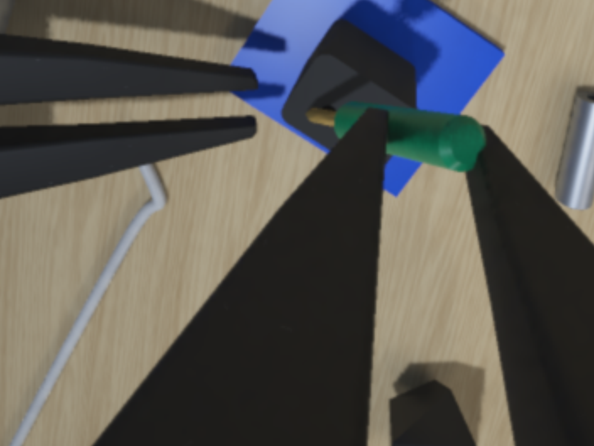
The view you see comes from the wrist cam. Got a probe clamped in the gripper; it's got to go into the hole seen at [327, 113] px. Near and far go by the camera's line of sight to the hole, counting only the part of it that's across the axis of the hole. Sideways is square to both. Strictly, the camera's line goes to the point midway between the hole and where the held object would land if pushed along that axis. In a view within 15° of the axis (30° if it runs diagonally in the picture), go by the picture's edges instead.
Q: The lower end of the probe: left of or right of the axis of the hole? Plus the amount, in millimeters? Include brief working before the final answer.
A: Leading end at (306, 113), hole at (327, 113)
Gap along the axis ≈ 1.8 mm
Pushed straight in, it lands at (307, 111)
Its miss has a component of 20.1 px left
Scale that way ≈ 2.77 px/mm
Offset = 20.1 / 2.77 = 7.3 mm
=> Left, 7.3 mm
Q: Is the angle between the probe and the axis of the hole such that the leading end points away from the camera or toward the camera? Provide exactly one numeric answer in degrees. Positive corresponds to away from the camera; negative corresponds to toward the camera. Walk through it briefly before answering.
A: Leading end at (306, 113)
50 mm back along its center line: (366, 125)
If it were straight, that would be at (280, 177)
The difference has a component of 65.7 px toward the camera
At about 3.19 px/mm, that's 65.7 / 3.19 = 20.6 mm
Its rear end leans asin(20.6 / 50) = 24° that way, so its leading end points away from the camera
=> 24
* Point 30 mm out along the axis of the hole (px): (316, 148)
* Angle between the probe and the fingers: 33 degrees
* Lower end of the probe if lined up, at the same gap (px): (327, 115)
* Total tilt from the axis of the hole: 34 degrees
